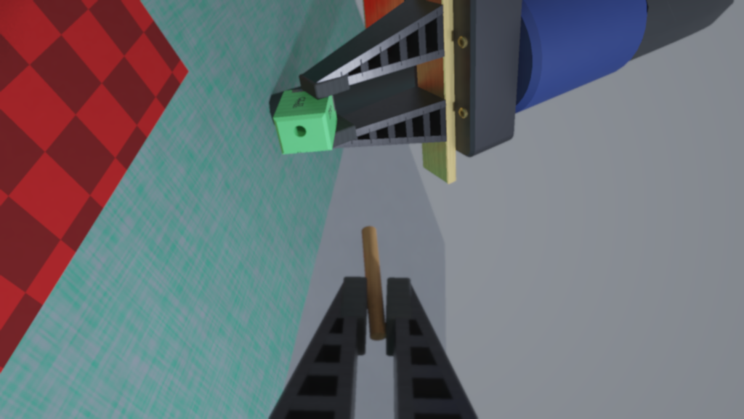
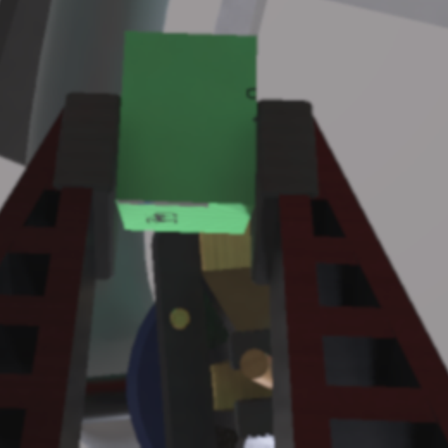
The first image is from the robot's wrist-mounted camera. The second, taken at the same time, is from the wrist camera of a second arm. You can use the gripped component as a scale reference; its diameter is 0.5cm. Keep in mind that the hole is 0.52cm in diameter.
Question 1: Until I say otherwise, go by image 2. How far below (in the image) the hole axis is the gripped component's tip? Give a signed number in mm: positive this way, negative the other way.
27.9
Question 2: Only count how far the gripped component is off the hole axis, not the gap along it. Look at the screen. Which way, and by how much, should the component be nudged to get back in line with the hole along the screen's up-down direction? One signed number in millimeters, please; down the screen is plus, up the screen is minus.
-27.9 mm
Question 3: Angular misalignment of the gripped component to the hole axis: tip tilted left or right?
left
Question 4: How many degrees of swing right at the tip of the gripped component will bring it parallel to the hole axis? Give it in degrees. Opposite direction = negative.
14
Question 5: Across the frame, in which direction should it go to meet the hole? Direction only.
left
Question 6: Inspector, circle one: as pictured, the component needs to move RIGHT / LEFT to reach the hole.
Left
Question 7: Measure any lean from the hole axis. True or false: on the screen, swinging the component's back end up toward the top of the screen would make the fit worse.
False
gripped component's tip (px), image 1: (368, 230)
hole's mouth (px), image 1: (299, 131)
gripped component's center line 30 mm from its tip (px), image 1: (375, 309)
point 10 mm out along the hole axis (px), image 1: (296, 143)
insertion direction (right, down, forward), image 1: [0.02, -0.59, 0.81]
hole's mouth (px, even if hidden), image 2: (173, 153)
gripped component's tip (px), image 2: (254, 364)
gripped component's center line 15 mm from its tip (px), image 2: (268, 372)
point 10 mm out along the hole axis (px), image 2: (173, 165)
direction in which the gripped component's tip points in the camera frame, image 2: [-0.23, -0.41, -0.88]
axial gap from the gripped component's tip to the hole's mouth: 48.4 mm
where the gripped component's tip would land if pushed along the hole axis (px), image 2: (275, 356)
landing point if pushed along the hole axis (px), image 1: (372, 158)
